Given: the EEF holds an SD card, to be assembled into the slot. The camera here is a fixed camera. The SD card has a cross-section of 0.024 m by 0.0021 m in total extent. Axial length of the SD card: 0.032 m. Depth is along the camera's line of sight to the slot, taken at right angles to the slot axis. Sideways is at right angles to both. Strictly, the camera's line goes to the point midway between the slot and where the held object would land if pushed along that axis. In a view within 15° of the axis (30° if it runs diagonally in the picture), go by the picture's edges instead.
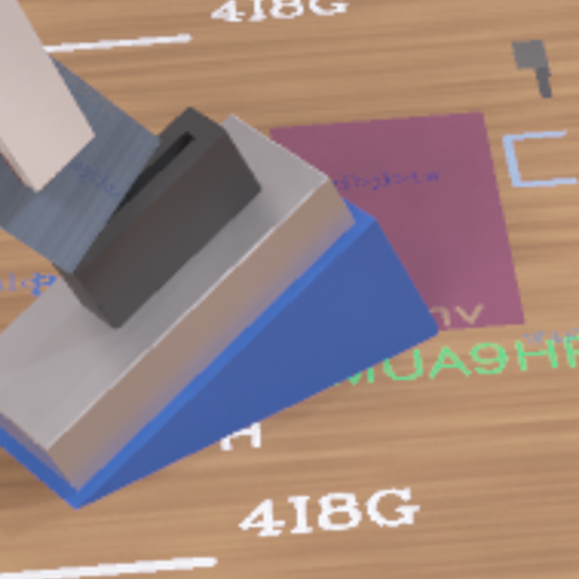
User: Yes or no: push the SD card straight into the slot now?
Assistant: No. Swing the SD card's tail end 15° to the right and 4° away from the viewer, pivoting on its leading end. Shift the SD card 3.9 mm to the right and 7.7 mm away from the viewer. Then slide it straight in.

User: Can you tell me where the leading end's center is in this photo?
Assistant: (112, 205)

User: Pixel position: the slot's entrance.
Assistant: (133, 189)

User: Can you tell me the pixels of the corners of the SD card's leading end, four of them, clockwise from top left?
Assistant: (154, 135), (162, 140), (71, 275), (63, 270)

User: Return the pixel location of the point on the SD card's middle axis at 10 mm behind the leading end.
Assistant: (71, 175)

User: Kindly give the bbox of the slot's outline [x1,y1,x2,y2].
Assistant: [70, 131, 196, 248]

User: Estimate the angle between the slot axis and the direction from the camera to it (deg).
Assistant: 49°

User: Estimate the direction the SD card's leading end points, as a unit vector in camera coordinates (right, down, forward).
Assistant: [0.54, 0.33, 0.77]

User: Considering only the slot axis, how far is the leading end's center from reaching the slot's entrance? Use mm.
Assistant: 6.3 mm

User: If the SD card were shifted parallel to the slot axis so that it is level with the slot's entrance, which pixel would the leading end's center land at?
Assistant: (131, 232)
